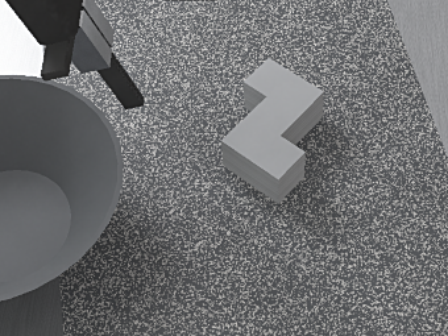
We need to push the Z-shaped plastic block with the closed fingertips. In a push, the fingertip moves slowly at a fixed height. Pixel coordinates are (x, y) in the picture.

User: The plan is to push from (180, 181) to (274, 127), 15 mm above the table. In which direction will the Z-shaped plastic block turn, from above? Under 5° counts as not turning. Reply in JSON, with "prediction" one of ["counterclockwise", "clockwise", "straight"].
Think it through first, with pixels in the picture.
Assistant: In the picture, it goes mostly right.
The center of mass is at (273, 128).
The push's line passes through the center of mass.
Pushing right, through the center of mass, slides it with almost no turn.
Answer: {"prediction": "straight"}
